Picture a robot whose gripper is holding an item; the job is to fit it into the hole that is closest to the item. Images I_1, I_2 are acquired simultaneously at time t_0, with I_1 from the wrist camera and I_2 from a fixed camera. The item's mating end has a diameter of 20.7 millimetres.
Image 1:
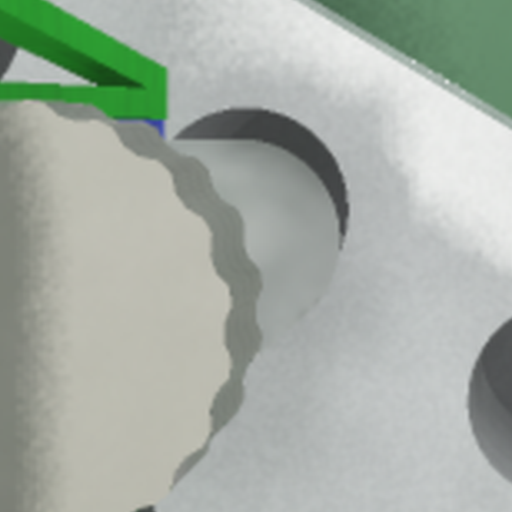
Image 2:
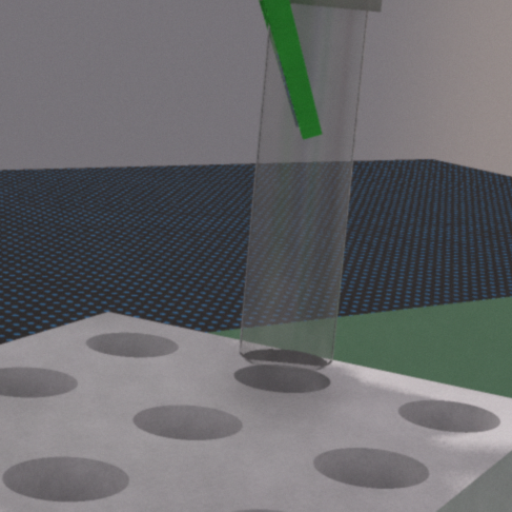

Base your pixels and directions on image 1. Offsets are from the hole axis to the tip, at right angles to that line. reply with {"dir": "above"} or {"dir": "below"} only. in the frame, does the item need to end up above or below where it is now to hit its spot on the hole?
{"dir": "above"}
